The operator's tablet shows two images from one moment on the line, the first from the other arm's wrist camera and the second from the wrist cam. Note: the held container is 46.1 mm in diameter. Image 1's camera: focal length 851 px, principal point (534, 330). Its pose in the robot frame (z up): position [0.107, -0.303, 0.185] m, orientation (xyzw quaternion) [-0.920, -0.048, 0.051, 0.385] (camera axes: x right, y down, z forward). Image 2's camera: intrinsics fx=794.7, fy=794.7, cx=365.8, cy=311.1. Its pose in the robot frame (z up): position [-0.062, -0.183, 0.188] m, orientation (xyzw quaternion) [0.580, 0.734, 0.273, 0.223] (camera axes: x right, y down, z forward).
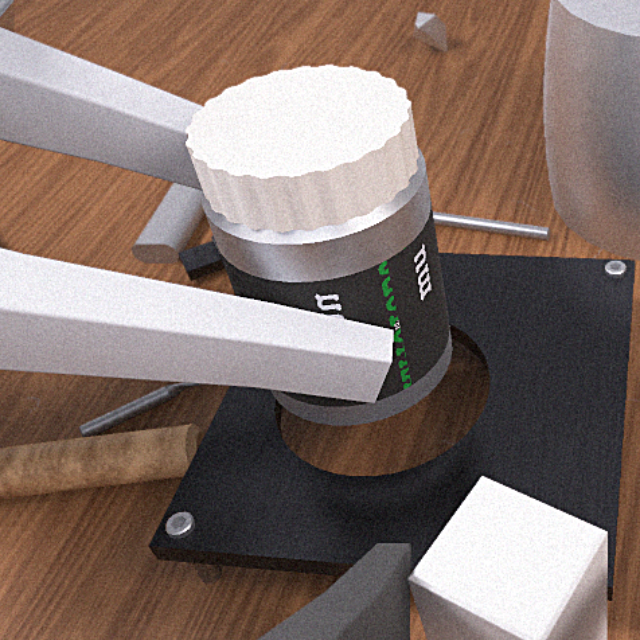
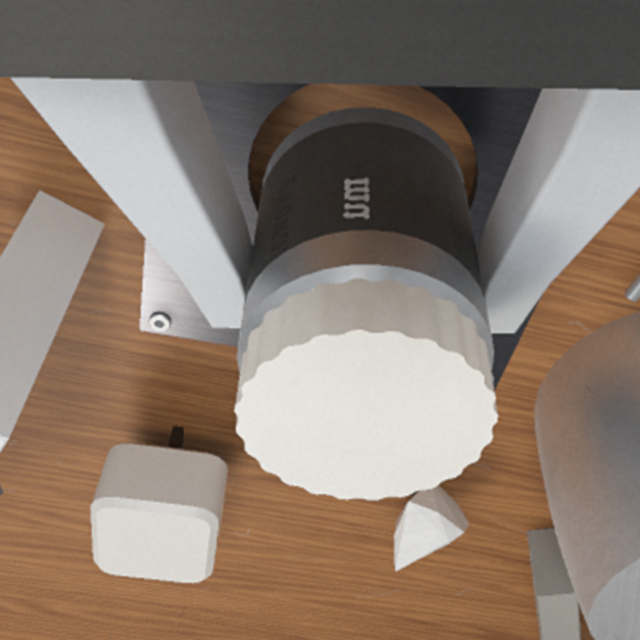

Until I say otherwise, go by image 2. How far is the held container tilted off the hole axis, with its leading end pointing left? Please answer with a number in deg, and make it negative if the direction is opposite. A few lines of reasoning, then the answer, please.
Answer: Leading end at (363, 193)
50 mm back along its center line: (365, 346)
If it were straight, that would be at (360, 343)
The difference has a component of 5.5 px right
At about 5.43 px/mm, that's 5.5 / 5.43 = 1.0 mm
Its tail end leans asin(1.0 / 50) = 1° that way, so its leading end points left
Answer: 1
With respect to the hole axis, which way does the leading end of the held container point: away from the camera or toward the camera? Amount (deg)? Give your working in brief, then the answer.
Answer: Leading end at (363, 193)
50 mm back along its center line: (365, 346)
If it were straight, that would be at (360, 343)
The difference has a component of 3.7 px away from the camera
At about 3.93 px/mm, that's 3.7 / 3.93 = 0.9 mm
Its tail end leans asin(0.9 / 50) = 1° that way, so its leading end points toward the camera
Answer: 1 degree toward
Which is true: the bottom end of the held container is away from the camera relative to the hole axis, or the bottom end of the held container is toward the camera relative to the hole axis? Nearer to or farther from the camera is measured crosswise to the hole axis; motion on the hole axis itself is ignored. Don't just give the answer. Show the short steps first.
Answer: Image 2: leading end at (363, 193), hole at (362, 182)
Image 1: leading end at (361, 360), hole at (383, 387)
Let g be the gap along the axis, d the offset away from image 2's camera, and s the offset to the right in image 2
s ≈ 0.3 mm
In image 2 it looks 2.6 mm out along the axis: 0.53 g + 0.85 d = 2.6
In image 1 it looks 8.0 mm out along the axis: 0.69 g - 0.17 d + 0.7 s = 8.0
Solving: g = 10.4 mm, d = -3.5 mm
Answer: toward
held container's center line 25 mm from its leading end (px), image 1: (342, 284)
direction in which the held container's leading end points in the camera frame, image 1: [0.04, 0.73, 0.68]
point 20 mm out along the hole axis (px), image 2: (361, 230)
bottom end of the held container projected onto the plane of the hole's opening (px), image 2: (364, 169)
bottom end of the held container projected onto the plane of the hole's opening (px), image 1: (369, 388)
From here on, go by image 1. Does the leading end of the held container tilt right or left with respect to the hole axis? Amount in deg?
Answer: 1 degree left
